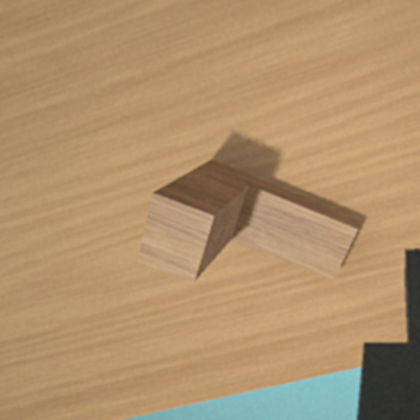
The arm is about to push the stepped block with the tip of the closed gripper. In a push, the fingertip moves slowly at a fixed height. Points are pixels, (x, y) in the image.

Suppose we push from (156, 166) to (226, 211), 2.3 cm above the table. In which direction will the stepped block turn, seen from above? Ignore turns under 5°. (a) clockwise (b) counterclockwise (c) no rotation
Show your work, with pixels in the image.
In the image, it goes mostly right.
The center of mass is at (239, 221).
The push's line passes through the center of mass.
Pushing right, through the center of mass, slides it with almost no turn.
Answer: c
